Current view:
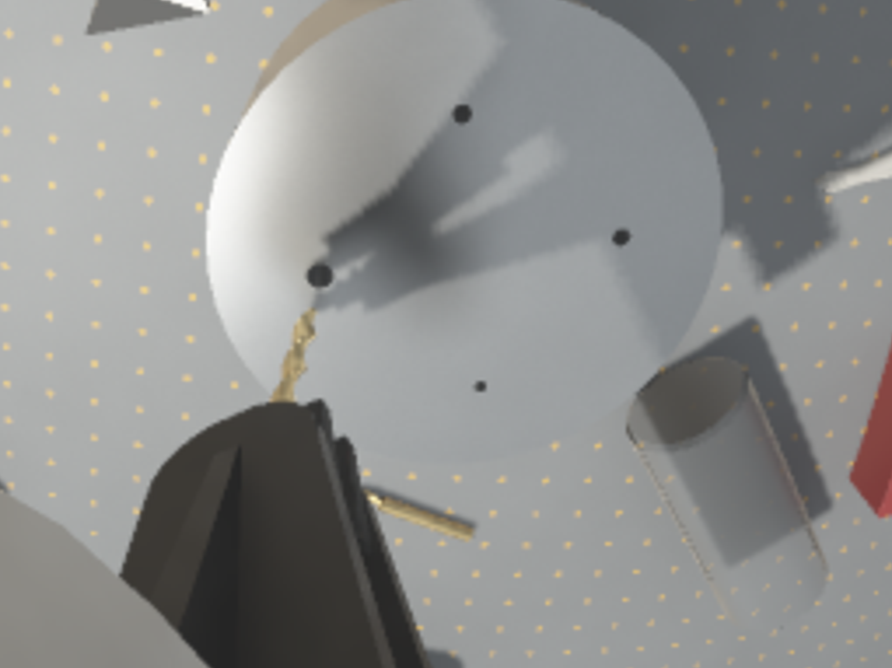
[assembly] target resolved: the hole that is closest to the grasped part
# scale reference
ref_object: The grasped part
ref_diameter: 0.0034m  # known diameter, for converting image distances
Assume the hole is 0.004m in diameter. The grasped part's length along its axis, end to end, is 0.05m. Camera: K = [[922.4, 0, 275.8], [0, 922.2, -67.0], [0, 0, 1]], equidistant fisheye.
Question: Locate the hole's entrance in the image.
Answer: (319, 276)

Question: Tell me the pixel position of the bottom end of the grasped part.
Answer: (309, 316)

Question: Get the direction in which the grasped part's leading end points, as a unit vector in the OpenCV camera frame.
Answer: [0.18, -0.13, 0.97]

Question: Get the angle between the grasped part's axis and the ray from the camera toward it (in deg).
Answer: 33

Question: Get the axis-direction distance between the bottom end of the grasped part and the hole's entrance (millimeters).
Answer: 2.8

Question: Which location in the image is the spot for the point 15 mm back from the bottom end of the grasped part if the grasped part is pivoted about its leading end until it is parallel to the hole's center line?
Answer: (304, 368)

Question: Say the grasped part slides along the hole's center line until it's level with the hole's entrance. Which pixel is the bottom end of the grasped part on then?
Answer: (310, 307)

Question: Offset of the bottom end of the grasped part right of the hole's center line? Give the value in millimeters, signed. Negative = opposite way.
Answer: -0.9

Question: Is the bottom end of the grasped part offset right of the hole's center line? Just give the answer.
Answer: no

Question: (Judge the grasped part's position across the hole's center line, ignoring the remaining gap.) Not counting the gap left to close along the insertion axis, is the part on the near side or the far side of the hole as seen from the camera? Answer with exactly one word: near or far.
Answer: far

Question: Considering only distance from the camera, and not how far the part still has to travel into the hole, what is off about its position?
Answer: It is too far from the camera

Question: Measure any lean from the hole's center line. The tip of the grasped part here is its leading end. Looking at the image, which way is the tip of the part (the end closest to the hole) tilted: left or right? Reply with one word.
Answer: right

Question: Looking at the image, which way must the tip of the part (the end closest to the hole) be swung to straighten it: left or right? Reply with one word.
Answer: left

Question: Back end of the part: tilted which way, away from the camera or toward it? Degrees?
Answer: Away from the camera, 4°

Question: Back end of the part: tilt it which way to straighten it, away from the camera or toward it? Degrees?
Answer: Toward the camera, 4°

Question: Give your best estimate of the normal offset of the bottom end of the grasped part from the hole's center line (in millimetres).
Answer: 5.5
